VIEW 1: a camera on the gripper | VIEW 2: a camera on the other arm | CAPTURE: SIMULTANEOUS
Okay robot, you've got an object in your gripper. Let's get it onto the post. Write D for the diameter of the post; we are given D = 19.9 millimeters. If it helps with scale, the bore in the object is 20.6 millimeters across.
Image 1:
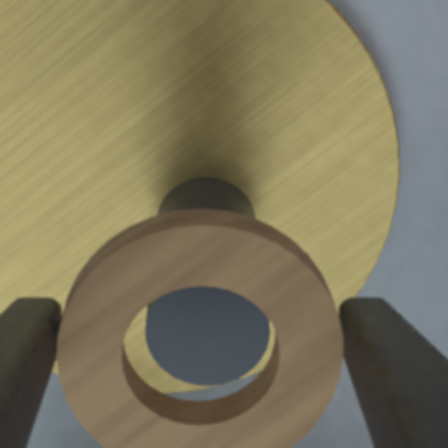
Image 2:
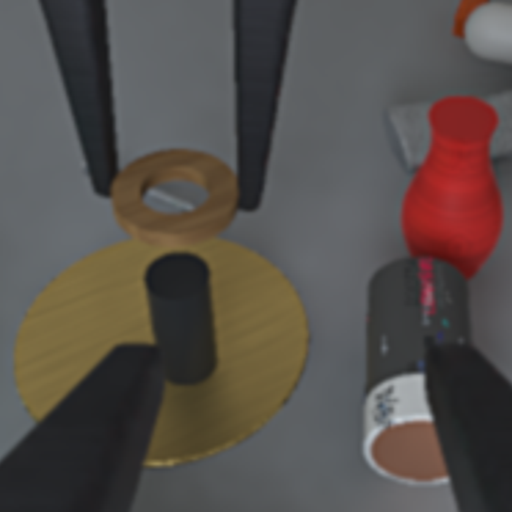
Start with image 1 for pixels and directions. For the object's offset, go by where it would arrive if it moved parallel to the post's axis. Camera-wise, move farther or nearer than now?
Farther
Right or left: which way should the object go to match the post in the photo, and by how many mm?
Right, 1 mm
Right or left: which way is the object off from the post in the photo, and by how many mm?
Left, 1 mm
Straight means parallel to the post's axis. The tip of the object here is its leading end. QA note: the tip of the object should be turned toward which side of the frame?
Right
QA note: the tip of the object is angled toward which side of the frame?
Left
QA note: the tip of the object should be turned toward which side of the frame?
Right
